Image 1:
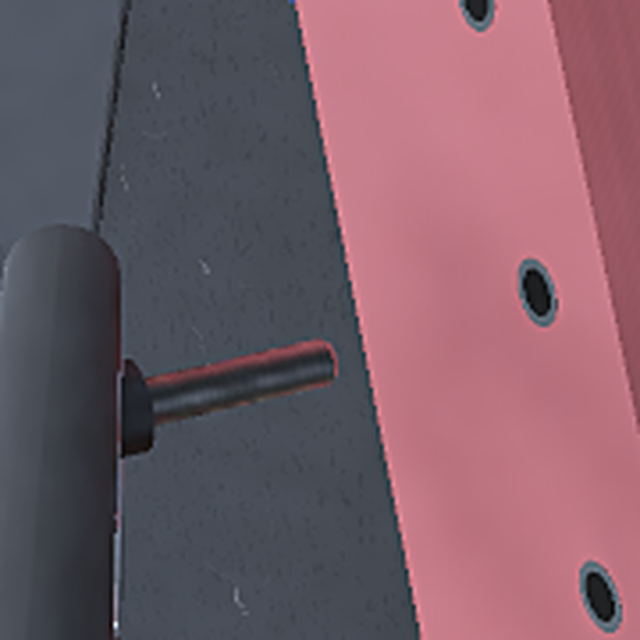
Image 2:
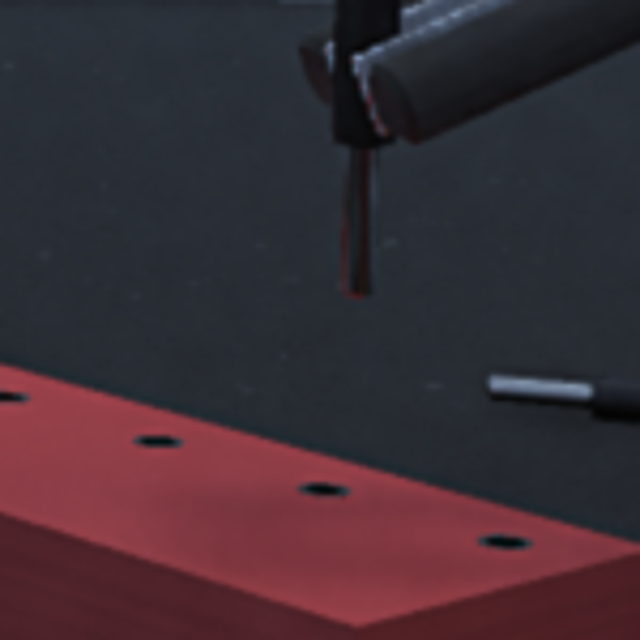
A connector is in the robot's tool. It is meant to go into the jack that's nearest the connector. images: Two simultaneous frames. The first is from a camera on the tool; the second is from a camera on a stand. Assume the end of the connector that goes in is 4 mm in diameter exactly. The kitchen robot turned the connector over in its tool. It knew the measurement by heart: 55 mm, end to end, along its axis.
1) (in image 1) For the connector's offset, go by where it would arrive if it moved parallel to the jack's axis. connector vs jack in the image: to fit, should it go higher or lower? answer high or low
high
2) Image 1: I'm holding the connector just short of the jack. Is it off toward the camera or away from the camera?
It's off toward the camera.
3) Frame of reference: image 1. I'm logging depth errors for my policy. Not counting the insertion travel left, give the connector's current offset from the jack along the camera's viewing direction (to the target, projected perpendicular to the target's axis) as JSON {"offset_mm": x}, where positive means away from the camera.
{"offset_mm": -2.2}
